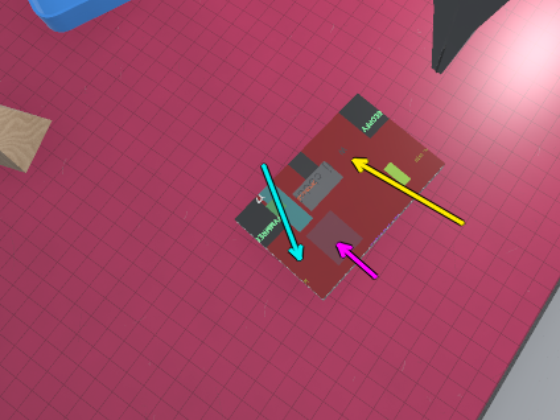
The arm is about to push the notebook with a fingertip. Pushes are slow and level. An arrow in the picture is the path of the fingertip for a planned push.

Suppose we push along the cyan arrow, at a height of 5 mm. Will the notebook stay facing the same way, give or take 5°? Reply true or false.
false
